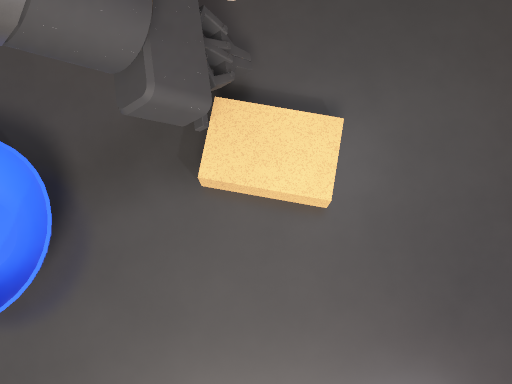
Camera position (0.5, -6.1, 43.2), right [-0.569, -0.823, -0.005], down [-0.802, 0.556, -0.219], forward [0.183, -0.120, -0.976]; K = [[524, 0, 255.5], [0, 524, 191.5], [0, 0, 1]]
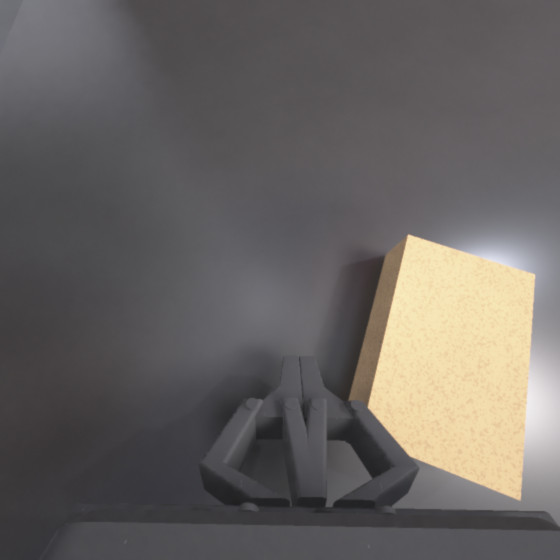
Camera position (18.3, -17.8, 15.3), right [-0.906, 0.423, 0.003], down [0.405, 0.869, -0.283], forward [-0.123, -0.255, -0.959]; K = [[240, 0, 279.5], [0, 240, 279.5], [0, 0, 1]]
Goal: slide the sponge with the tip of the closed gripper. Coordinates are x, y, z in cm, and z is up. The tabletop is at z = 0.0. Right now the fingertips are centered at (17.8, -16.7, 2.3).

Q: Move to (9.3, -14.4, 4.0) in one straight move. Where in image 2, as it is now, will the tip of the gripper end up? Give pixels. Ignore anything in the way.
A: (487, 332)

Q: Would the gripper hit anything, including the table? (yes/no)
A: yes
